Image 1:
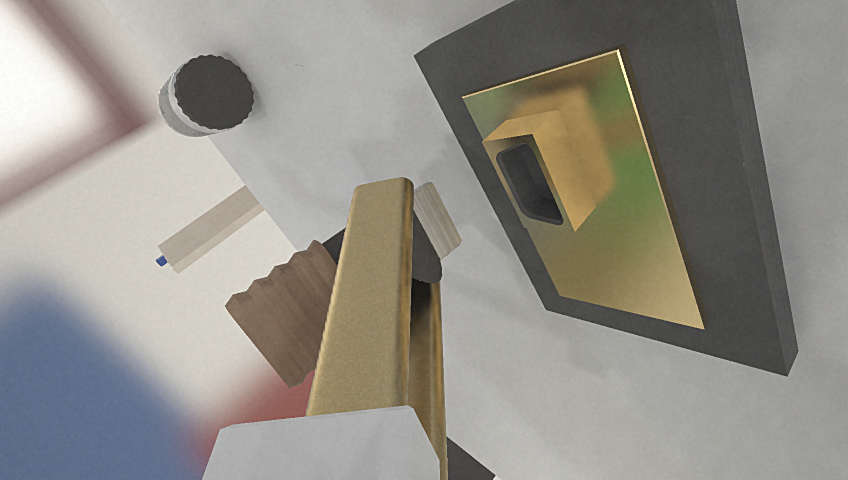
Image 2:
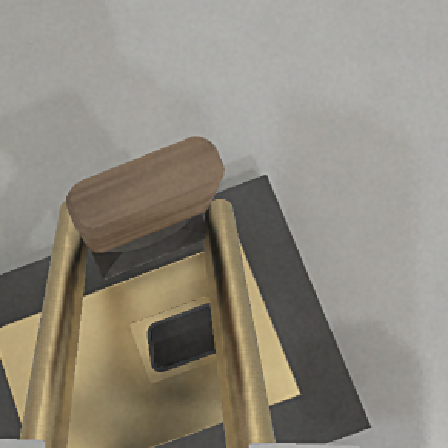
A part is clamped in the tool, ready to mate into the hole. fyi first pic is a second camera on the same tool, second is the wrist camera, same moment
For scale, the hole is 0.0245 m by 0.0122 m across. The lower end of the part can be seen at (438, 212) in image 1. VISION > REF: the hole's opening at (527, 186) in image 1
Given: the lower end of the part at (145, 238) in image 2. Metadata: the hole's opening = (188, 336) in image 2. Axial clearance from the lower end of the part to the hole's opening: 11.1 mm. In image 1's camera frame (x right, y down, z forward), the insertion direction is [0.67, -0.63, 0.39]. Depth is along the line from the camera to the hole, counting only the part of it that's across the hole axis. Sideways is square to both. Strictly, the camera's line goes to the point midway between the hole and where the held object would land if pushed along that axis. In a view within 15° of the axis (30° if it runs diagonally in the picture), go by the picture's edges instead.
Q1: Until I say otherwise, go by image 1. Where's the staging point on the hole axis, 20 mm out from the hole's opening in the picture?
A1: (482, 232)

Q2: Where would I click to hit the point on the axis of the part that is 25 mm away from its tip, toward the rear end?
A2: (378, 257)

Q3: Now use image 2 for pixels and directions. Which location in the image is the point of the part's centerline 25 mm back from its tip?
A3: (145, 222)

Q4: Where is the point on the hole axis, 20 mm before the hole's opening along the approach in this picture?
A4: (189, 341)

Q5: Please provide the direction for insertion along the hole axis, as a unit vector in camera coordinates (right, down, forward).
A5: [0.11, 0.13, 0.98]

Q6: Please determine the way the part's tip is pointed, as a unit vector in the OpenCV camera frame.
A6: [0.05, 0.21, 0.98]

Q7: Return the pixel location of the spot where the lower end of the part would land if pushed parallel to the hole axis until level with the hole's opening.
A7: (147, 241)

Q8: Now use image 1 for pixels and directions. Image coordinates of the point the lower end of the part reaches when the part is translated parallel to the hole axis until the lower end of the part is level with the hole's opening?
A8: (460, 192)

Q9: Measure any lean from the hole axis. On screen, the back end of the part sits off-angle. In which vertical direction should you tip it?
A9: Down

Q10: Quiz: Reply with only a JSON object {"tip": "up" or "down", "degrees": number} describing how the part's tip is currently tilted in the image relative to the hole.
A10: {"tip": "down", "degrees": 5}

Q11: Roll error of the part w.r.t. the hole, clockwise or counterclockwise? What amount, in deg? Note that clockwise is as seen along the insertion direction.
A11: 2° counterclockwise

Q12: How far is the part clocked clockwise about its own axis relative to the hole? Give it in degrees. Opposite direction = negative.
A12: -2

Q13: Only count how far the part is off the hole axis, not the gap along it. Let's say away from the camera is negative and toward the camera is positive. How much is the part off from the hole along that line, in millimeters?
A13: -27.2 mm

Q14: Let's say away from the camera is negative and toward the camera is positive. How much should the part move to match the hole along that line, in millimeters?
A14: +27.2 mm

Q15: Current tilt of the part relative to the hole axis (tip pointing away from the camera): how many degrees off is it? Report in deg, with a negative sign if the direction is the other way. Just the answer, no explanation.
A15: 0
